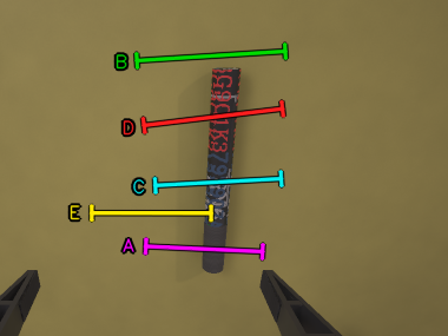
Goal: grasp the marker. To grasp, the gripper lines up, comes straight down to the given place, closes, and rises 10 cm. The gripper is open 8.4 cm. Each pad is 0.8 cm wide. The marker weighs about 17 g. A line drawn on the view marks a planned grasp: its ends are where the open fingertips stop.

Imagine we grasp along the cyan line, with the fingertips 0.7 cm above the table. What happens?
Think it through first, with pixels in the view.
Open fingertips: [155, 185] and [281, 178]
Way in: clear.
The fingers overlap it by 0.9 cm from their tips.
Width at the pads: 1.5 cm
Once gripped, the pads press on it head-on.
Weight: about 17 g
Center of mass: [218, 182], 0.0 cm horizontally from the middle of where it's gripped
The pads can hold that.
Answer: It's held firmly, and lifts cleanly.
